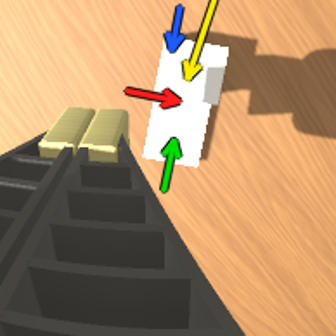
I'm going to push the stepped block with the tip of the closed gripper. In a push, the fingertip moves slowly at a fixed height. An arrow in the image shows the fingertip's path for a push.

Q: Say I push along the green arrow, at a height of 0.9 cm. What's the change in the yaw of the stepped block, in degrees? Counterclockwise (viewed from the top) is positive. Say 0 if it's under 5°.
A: 0

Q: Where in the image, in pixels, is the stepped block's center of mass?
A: (185, 87)

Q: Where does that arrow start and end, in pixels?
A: From (164, 189) to (174, 141)
